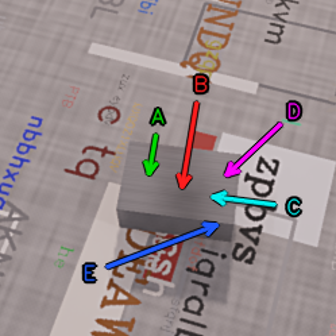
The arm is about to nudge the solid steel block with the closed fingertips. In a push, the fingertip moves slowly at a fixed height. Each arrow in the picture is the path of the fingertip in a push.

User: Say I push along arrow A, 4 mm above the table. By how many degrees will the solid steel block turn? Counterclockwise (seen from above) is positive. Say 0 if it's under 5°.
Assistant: 18

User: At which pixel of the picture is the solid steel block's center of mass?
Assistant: (180, 191)

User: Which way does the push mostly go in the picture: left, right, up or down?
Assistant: down

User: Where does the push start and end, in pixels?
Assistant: From (155, 135) to (149, 173)
